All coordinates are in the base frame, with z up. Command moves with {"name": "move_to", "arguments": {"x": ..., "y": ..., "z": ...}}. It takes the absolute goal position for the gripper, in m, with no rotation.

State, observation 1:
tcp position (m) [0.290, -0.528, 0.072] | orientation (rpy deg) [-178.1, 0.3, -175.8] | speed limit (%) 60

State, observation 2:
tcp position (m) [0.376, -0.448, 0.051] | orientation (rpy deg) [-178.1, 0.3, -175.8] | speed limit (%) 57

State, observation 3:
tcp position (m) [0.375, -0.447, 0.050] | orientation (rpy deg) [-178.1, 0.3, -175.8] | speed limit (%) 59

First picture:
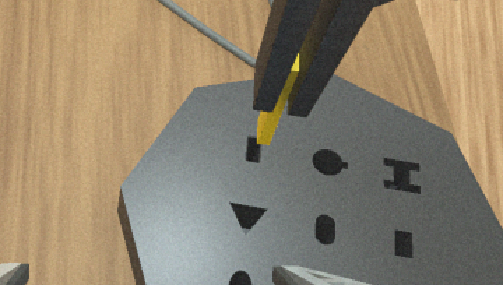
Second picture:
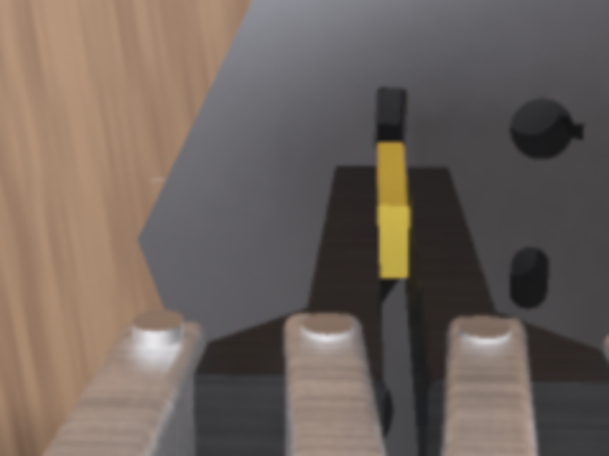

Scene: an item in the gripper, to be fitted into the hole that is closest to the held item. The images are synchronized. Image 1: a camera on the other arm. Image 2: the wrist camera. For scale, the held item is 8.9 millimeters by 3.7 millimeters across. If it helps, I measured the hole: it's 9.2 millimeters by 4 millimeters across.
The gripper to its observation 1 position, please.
{"name": "move_to", "arguments": {"x": 0.290, "y": -0.528, "z": 0.072}}
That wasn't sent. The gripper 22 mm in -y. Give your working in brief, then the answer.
Now at [0.375, -0.447, 0.050]
Move by [0.000, -0.022, 0.000]
x: 0.375 + 0.000 = 0.375
y: -0.447 - 0.022 = -0.469
z: 0.050 + 0.000 = 0.050
=> {"name": "move_to", "arguments": {"x": 0.375, "y": -0.469, "z": 0.050}}
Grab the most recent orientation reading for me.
[-178.1, 0.3, -175.8]
